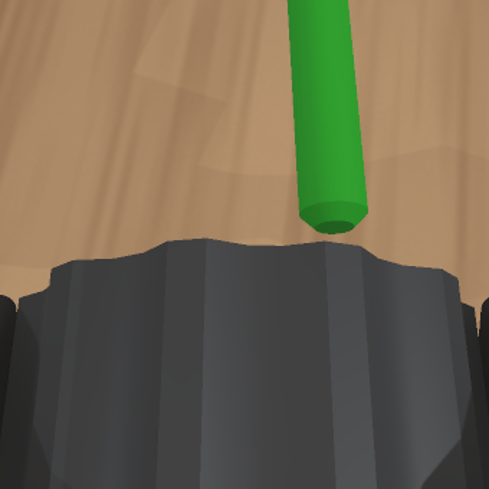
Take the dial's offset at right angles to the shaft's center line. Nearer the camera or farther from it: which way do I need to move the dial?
Farther from it.
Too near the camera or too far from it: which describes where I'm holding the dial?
Too near the camera.
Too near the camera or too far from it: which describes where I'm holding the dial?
Too near the camera.
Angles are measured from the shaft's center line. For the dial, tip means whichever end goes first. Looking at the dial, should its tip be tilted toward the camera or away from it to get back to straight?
toward
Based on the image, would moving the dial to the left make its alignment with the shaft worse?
Yes
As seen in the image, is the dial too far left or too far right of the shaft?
Too far left
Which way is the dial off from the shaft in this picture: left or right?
left
